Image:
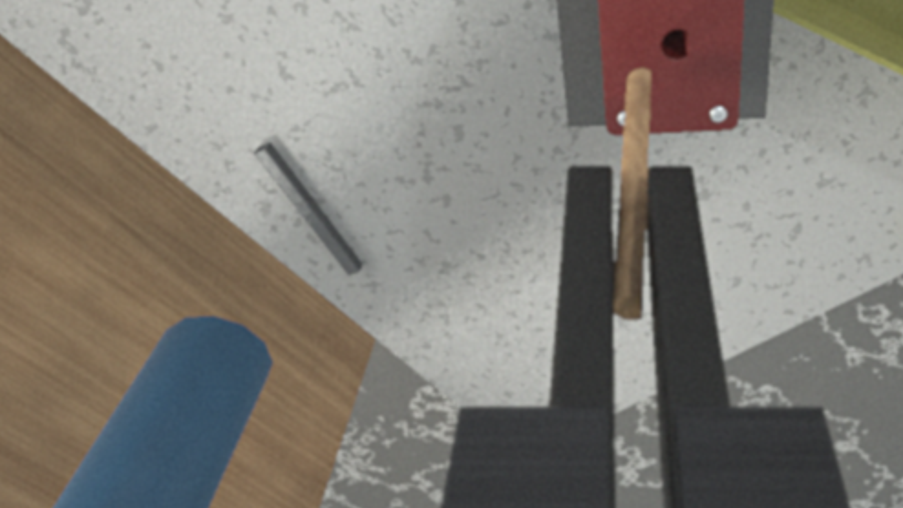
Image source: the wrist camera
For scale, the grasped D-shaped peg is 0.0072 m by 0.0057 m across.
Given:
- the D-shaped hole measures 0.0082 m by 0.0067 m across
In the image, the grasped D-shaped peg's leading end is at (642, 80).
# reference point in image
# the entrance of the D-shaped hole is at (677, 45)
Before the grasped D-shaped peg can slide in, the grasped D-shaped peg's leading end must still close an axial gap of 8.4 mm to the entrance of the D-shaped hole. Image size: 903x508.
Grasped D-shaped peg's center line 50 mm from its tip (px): (635, 222)
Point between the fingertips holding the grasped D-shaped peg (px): (629, 196)
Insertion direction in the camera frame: [0.00, -0.58, 0.82]
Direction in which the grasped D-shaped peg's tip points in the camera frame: [0.06, -0.68, 0.73]
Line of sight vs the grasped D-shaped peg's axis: 34°
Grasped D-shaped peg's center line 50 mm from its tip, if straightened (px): (650, 196)

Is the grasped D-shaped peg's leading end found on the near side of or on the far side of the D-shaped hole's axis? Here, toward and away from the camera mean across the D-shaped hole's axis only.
Far side

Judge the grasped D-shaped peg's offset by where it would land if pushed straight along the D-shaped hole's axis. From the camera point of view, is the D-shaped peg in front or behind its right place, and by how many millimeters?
Behind, 4 mm

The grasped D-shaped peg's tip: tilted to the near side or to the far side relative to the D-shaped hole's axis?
Near side

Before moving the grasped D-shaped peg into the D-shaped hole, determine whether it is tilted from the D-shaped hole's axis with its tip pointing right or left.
Right

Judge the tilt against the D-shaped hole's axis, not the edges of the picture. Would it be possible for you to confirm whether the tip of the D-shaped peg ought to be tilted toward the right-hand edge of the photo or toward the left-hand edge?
It ought to be tilted toward the left-hand edge.
